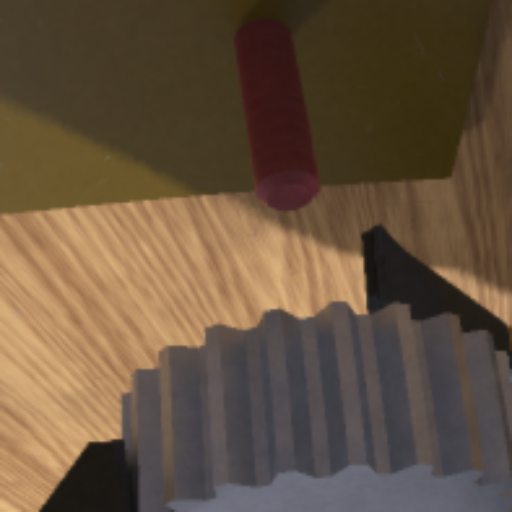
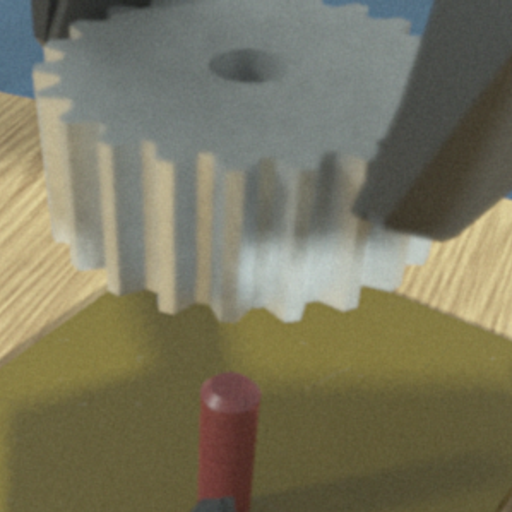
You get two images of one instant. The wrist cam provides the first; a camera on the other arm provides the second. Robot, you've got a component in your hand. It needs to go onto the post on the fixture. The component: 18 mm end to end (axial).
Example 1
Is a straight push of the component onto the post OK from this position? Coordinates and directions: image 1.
Yes. It's lined up and straight, so guide it straight on.

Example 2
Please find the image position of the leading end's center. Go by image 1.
(316, 398)

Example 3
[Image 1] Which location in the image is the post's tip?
(289, 198)

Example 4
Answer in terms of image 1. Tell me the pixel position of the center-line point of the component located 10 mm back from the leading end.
(323, 473)

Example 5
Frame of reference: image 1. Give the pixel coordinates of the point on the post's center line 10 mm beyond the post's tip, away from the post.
(298, 258)

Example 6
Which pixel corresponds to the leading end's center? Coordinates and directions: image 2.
(242, 205)

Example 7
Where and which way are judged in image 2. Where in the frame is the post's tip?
(231, 385)

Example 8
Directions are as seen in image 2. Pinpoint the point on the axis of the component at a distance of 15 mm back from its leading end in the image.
(248, 91)

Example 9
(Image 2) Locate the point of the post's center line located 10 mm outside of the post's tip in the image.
(234, 333)

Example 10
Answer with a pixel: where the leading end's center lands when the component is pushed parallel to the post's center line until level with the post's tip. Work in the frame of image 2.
(231, 385)

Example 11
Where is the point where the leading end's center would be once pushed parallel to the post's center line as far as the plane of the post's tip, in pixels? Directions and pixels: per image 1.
(289, 197)
